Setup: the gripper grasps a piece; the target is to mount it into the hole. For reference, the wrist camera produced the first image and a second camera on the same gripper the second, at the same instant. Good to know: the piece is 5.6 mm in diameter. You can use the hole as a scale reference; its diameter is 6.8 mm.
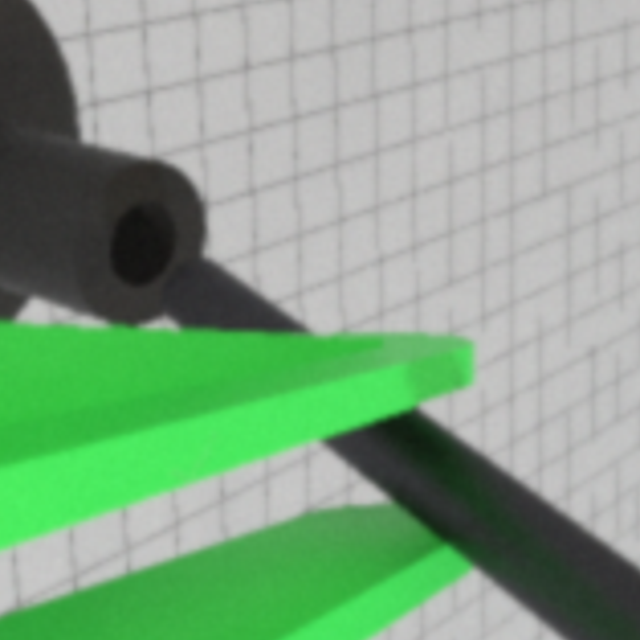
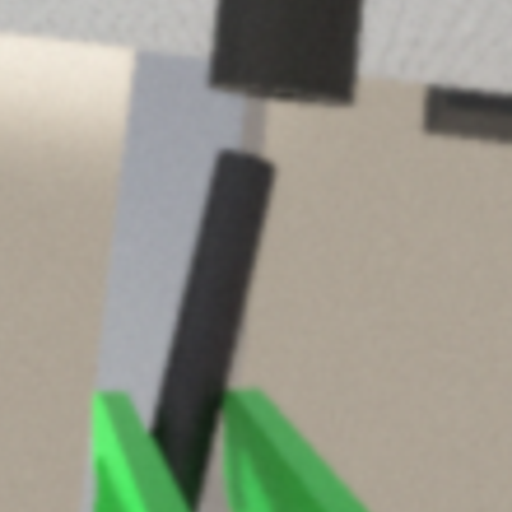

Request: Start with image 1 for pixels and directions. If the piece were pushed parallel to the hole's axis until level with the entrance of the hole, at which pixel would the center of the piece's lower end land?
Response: (139, 274)
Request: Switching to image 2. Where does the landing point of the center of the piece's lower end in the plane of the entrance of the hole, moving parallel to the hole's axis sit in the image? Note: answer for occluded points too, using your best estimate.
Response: (254, 92)
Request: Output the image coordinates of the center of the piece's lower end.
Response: (247, 161)
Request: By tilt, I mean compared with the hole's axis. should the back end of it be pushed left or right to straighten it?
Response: right
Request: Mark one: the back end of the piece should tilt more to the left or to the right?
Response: right
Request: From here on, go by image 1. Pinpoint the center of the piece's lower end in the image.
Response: (193, 291)
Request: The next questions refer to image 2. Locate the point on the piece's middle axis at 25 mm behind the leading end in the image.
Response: (181, 437)
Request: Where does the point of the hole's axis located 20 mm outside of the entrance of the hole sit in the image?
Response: (258, 319)
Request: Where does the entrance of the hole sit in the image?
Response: (280, 95)
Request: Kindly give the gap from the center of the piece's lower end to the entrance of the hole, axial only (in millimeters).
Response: 6.3 mm
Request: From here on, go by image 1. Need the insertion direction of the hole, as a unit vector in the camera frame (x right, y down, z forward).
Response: [-0.78, -0.16, 0.61]
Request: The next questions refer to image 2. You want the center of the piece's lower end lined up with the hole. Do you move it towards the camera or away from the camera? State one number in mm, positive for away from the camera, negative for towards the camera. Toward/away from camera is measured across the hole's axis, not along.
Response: 0.5
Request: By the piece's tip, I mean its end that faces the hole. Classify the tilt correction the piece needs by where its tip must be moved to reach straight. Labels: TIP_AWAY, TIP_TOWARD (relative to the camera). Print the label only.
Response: TIP_TOWARD
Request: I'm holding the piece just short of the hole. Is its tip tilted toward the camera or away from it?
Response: Away from the camera.
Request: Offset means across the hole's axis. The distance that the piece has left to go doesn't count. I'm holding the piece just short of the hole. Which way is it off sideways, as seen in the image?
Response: Left.
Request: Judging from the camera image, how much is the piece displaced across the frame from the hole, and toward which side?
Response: 2.4 mm toward the left
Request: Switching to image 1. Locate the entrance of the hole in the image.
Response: (143, 244)
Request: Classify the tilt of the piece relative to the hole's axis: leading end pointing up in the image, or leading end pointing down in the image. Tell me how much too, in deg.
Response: up, 12°
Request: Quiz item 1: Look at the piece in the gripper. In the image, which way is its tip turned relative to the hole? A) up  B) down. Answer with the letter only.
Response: A
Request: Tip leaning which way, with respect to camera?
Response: Away from the camera.
